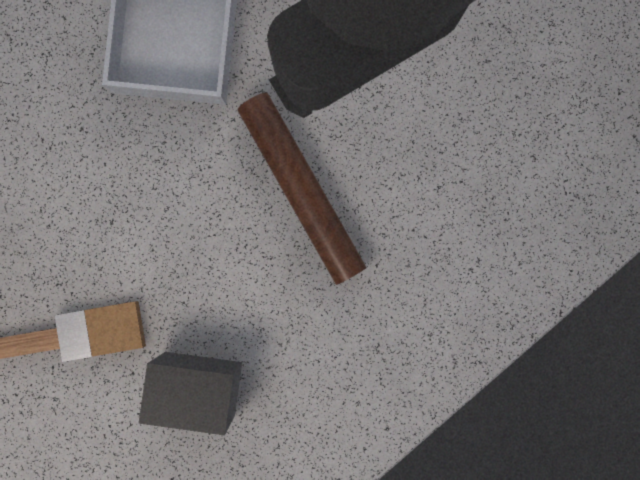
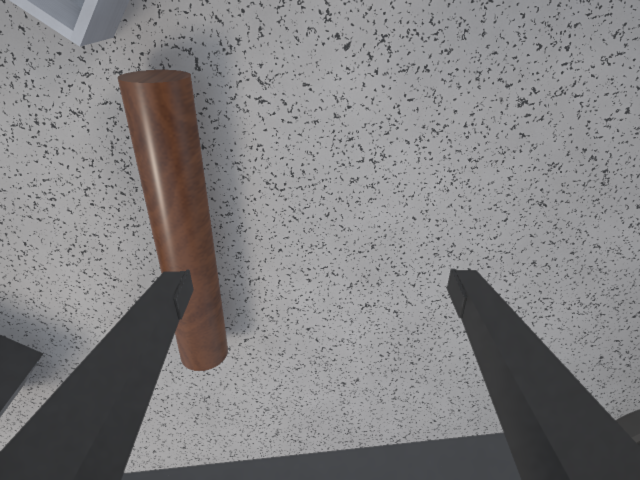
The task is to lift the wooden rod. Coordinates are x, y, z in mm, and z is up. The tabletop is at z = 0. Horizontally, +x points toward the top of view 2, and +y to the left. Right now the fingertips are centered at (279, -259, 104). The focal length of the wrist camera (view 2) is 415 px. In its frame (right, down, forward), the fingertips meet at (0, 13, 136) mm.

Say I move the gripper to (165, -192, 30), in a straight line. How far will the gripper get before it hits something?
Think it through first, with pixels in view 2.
Path of the gripper's tip: (320, 279) to (211, 353)
Height above the table: 104 mm to 30 mm
Nothing is in the way.
Answer: All the way
